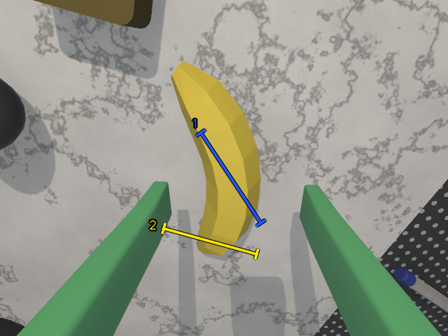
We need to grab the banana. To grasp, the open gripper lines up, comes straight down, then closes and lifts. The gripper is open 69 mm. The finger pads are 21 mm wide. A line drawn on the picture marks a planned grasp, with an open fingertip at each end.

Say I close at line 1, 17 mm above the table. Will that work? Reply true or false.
false
